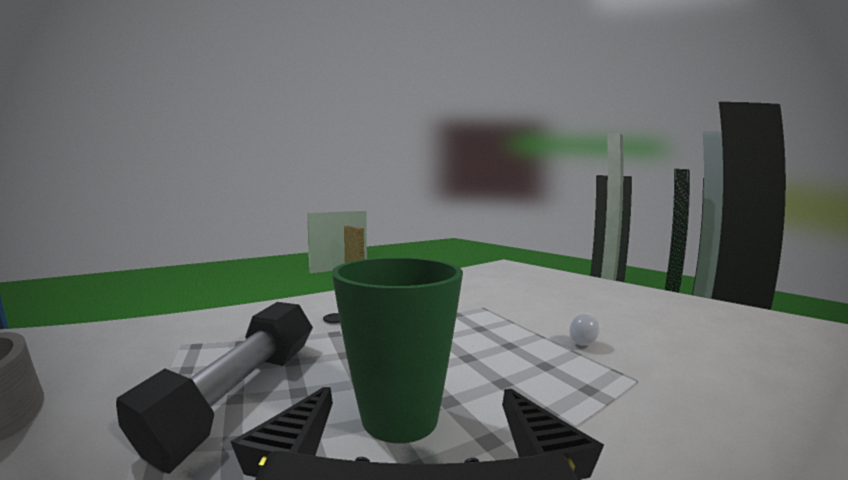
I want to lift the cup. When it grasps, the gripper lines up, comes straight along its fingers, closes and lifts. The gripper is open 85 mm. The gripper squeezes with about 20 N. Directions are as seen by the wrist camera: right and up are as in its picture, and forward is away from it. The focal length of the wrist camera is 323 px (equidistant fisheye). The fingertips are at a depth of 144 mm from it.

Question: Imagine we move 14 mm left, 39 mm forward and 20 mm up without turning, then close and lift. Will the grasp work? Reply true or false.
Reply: true

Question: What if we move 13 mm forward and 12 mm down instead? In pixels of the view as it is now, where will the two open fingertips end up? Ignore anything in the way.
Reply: [340, 404] and [495, 405]

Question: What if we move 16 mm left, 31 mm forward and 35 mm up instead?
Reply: [315, 313] and [466, 317]

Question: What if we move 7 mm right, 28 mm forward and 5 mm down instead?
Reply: [357, 382] and [503, 382]
